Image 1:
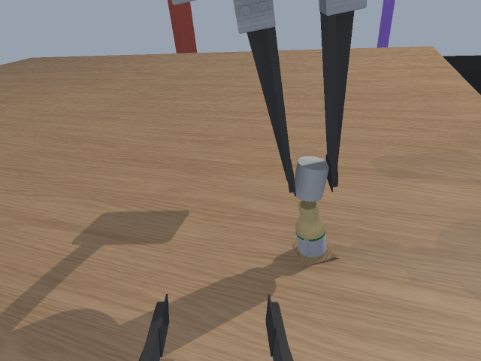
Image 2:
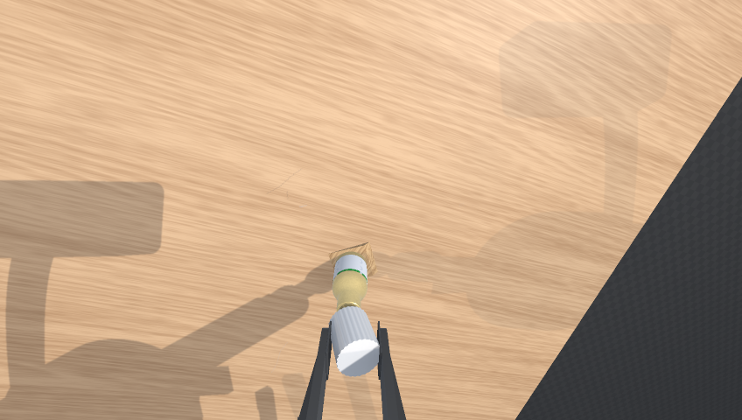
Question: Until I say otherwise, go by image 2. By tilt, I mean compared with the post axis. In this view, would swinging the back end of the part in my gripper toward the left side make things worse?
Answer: No

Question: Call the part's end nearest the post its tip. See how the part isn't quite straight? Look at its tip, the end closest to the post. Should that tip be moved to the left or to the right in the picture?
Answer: Right

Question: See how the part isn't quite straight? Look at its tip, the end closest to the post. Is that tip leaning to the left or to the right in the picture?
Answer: Left

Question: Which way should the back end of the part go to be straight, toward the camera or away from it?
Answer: Away from the camera, by 4°.

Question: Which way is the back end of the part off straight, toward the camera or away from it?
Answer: Toward the camera, by 4°.
